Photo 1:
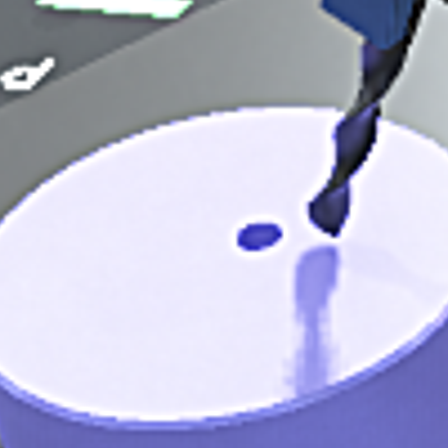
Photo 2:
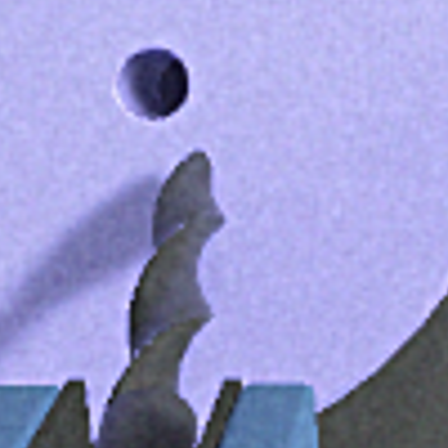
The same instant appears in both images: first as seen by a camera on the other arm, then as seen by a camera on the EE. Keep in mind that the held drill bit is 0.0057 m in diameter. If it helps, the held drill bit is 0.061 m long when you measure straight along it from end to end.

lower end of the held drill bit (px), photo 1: (323, 223)
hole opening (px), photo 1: (258, 236)
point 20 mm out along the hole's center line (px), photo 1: (233, 112)
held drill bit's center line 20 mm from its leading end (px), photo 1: (360, 117)
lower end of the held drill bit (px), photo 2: (197, 180)
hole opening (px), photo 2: (152, 84)
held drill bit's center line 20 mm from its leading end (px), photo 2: (173, 305)
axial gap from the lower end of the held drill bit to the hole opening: 2 mm
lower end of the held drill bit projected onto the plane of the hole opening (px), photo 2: (202, 179)
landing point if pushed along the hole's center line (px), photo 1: (325, 236)
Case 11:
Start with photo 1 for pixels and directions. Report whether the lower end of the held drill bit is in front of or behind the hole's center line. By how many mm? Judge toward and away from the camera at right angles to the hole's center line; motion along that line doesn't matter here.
3 mm in front
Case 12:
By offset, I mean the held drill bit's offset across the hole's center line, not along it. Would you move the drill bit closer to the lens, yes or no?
No
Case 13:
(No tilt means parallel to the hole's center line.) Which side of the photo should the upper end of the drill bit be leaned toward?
The left.
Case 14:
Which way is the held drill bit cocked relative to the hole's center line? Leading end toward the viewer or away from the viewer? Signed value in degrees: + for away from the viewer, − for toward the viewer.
+13
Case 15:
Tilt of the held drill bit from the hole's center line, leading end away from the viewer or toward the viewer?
away
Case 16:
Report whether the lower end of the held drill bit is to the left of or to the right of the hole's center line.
right
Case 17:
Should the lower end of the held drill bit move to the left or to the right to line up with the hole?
left
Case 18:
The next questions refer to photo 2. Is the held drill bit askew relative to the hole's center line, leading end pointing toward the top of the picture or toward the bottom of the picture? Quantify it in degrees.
22° up
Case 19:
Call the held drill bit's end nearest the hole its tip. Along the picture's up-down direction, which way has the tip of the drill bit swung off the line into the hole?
Upward
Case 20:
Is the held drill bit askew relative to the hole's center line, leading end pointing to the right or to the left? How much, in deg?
6° left
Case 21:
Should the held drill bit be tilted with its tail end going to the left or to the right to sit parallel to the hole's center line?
left
